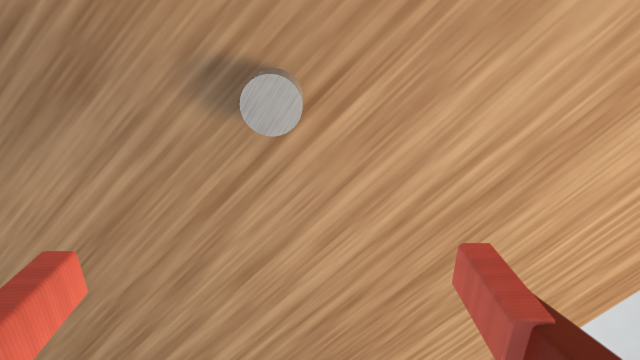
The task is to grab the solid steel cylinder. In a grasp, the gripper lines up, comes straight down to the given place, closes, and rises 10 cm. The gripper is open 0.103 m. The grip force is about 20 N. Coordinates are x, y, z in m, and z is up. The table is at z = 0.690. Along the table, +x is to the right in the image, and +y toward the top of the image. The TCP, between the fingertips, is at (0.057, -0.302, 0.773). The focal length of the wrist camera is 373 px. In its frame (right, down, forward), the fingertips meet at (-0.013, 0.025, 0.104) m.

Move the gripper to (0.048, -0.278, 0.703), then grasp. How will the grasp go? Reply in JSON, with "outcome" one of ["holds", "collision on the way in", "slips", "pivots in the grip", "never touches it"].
{"outcome": "holds"}
